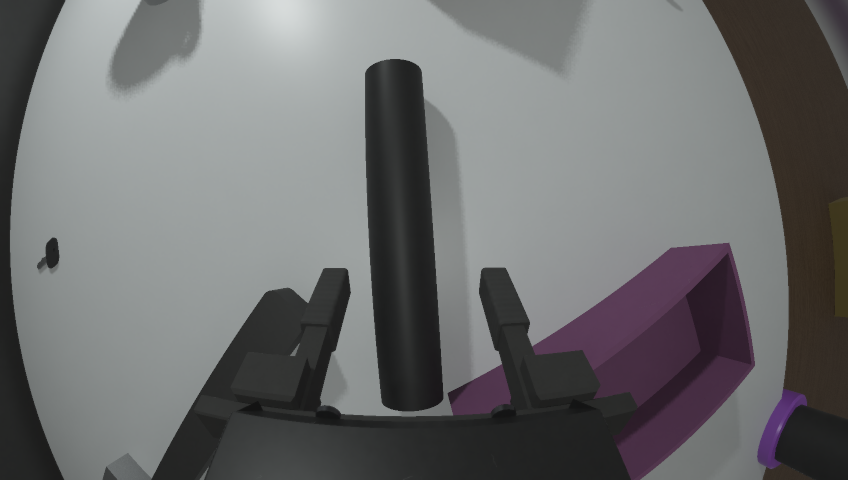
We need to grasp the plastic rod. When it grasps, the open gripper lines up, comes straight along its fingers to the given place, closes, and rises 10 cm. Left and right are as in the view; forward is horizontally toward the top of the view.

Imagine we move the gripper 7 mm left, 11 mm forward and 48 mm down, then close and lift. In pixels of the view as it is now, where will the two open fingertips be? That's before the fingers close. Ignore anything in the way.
(355, 254) and (449, 254)

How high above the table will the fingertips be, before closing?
8 mm

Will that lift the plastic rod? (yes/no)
yes

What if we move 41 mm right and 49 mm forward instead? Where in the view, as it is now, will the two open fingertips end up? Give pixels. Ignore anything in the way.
(458, 155) and (572, 161)

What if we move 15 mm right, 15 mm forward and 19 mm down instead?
(392, 243) and (504, 243)
